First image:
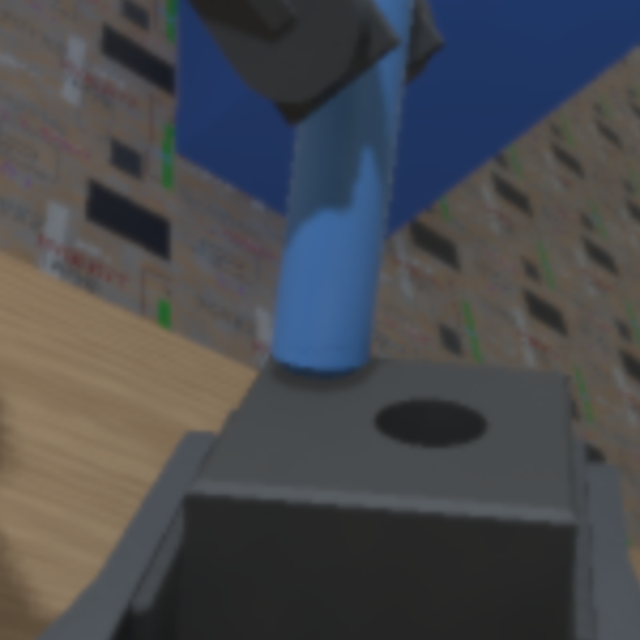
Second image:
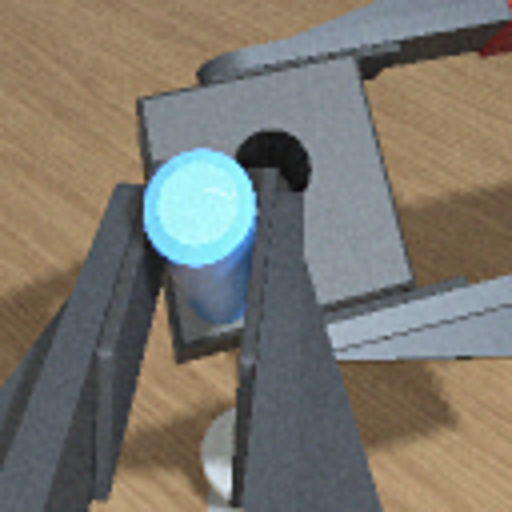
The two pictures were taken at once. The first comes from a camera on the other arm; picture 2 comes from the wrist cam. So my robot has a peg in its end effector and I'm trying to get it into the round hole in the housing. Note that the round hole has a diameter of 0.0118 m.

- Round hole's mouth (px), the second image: (271, 169)
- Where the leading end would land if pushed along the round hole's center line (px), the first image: (318, 375)
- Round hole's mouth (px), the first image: (431, 422)
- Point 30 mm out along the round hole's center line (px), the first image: (454, 138)
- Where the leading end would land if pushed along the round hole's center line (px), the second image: (224, 283)
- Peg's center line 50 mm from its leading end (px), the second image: (200, 211)
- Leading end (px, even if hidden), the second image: (224, 282)

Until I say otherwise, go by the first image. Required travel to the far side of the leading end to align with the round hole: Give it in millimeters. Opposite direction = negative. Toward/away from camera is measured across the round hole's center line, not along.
-11.3

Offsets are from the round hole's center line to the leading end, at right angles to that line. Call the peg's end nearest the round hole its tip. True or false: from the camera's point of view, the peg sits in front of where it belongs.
False

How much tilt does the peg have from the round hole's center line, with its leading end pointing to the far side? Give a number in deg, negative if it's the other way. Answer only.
-5

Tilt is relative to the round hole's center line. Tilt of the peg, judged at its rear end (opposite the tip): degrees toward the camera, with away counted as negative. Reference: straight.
-5°

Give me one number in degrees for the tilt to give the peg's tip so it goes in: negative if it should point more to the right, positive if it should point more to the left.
-3°

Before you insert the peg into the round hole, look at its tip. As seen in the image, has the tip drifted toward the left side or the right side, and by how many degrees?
The left side, 3 degrees
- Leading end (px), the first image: (318, 367)
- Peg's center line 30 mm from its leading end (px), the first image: (351, 101)
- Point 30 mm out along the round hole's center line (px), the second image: (292, 117)

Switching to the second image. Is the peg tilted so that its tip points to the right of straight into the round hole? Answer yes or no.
yes

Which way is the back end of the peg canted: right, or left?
It's canted left.
